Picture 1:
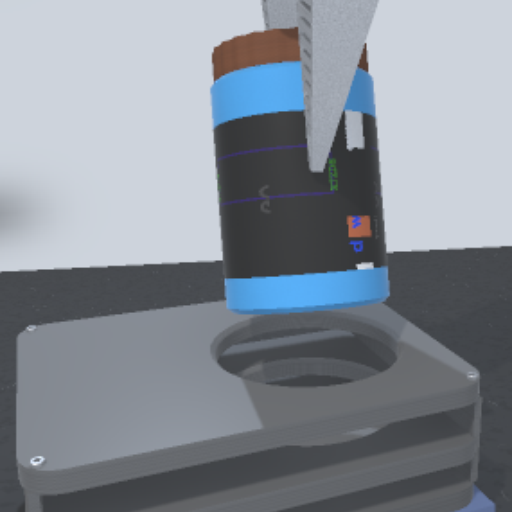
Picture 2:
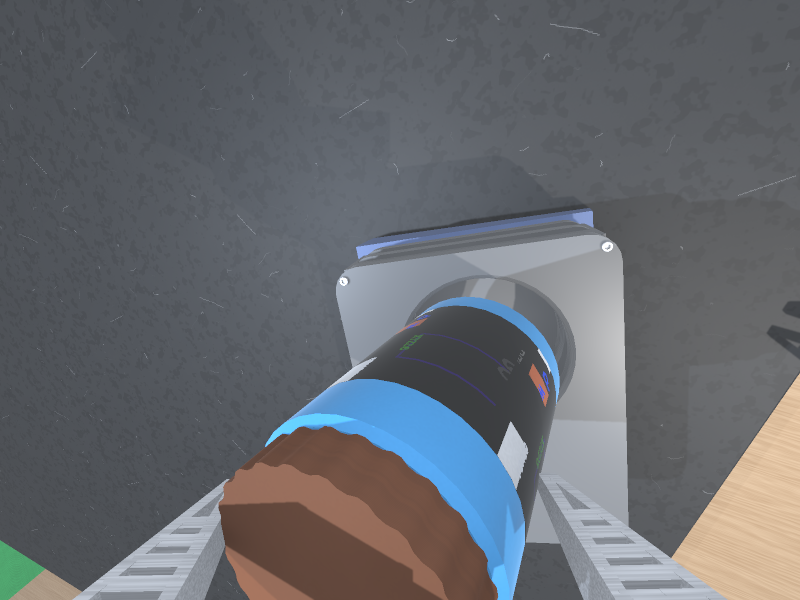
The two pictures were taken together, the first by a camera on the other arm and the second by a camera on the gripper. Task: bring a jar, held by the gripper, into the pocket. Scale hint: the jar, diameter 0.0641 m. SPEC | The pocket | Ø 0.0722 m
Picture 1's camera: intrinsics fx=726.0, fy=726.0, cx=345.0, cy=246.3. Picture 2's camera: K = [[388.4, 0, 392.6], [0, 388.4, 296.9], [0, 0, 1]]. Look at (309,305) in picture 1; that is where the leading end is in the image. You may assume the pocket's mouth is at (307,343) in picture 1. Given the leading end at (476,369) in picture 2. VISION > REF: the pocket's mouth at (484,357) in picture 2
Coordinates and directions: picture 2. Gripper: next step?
Tilt the jar's tail end 16° to the right, pivoting on its leading end. Move the jar 3 mm to the right. Then slide it straight in.
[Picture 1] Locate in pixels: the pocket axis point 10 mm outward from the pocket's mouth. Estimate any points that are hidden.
(307,320)
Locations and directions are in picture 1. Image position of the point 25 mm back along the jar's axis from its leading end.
(304,242)
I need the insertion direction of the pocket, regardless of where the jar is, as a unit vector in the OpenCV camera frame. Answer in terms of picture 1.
[-0.01, 0.96, 0.26]
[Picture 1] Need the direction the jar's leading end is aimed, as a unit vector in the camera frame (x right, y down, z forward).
[0.08, 1.00, -0.01]
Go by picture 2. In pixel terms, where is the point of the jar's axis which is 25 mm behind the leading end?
(455,400)
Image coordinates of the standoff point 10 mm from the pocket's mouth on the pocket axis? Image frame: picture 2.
(484,368)
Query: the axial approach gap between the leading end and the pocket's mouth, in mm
15 mm
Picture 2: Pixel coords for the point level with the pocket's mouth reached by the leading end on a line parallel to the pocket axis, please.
(476,354)
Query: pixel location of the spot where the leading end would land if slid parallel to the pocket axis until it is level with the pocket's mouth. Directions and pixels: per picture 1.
(309,340)
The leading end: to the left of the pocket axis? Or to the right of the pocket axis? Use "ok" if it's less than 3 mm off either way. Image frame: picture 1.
ok
